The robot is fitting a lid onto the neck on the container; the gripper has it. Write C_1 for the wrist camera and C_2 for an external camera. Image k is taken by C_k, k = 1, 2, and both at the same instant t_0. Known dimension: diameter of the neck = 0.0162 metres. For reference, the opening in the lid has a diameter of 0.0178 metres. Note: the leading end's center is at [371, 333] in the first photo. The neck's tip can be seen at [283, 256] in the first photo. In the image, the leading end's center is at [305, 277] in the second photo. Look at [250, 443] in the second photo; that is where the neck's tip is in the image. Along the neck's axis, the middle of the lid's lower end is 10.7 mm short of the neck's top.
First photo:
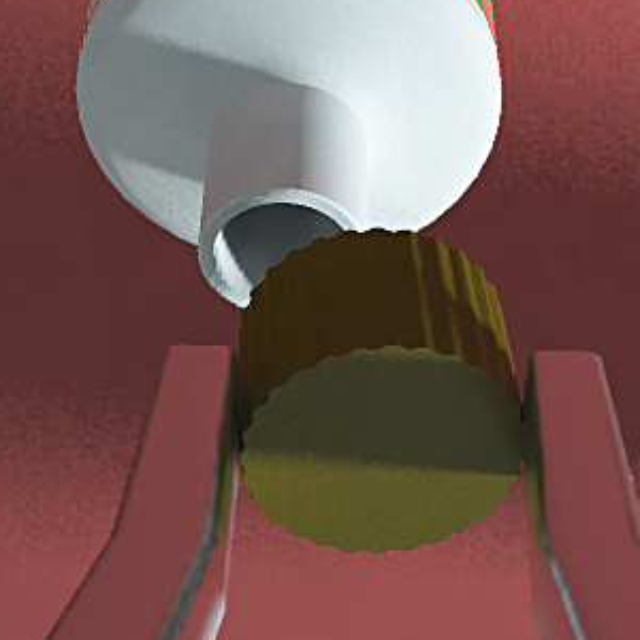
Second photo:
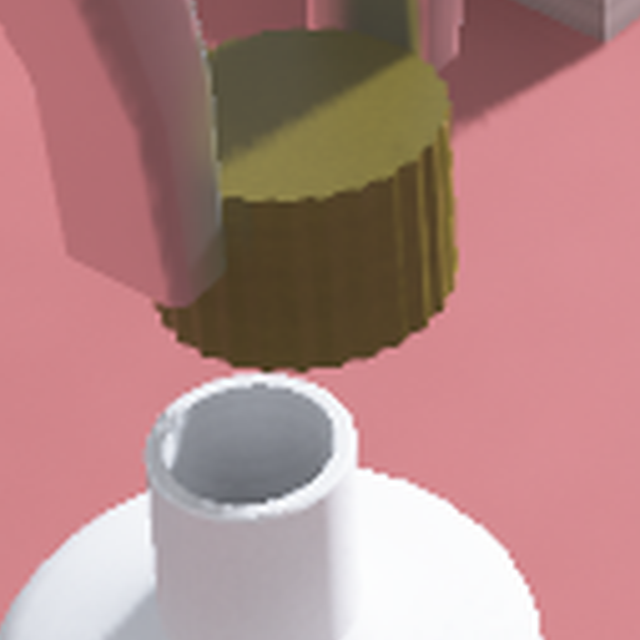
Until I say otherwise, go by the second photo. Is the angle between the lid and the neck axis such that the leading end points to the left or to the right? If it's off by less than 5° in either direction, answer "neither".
neither

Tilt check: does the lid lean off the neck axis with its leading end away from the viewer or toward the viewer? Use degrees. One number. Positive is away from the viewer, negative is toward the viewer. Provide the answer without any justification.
-5

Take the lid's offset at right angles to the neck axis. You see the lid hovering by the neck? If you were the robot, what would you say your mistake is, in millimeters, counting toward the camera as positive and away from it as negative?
-6.4 mm

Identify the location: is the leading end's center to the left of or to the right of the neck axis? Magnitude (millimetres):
5.1 mm right

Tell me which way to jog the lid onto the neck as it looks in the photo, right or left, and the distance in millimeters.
Left, 5.1 millimeters
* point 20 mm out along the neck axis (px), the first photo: [276, 412]
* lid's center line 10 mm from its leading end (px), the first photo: [379, 409]
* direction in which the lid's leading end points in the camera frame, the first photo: [-0.08, -0.60, 0.80]
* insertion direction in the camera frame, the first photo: [-0.02, -0.65, 0.76]
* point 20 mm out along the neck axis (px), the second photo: [236, 245]
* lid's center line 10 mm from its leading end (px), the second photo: [297, 170]
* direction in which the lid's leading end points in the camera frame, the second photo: [0.00, 0.90, 0.44]
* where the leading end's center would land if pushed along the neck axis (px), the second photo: [311, 380]
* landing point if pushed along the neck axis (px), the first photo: [369, 254]
